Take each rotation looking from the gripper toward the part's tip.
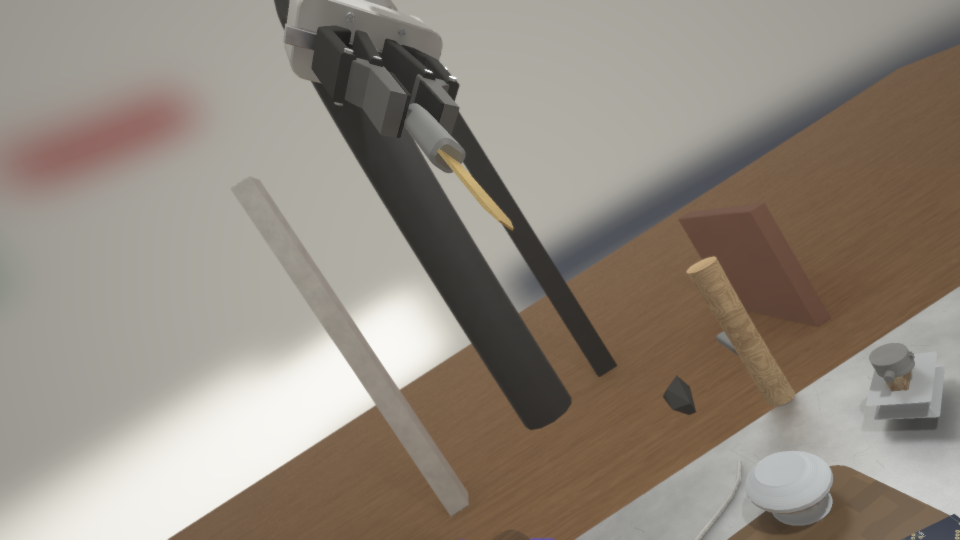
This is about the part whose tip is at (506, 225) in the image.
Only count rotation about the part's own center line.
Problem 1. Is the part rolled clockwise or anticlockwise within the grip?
Anticlockwise
